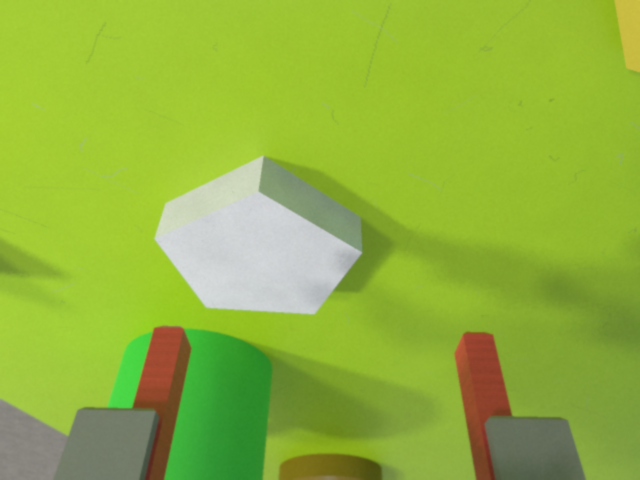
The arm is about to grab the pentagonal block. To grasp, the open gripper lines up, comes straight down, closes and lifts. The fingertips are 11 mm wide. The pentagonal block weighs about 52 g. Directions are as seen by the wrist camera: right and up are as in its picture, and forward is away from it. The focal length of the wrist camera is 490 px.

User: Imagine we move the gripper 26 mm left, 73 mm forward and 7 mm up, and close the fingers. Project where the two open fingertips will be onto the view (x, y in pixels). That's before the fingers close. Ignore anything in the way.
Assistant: (174, 283) and (348, 287)

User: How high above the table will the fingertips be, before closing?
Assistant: 6 mm

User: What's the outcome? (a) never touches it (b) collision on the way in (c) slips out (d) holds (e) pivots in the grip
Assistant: d

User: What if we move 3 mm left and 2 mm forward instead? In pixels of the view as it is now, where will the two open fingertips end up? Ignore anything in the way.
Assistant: (178, 332) and (443, 337)

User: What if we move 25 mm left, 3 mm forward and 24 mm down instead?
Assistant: (103, 414) and (364, 420)

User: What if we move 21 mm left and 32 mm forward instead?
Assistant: (152, 315) and (368, 319)

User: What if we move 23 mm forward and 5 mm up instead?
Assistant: (208, 303) and (437, 307)

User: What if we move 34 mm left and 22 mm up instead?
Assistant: (64, 253) and (332, 258)

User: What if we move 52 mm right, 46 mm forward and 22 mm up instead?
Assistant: (363, 251) and (564, 255)

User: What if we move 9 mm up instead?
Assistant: (188, 302) and (457, 307)
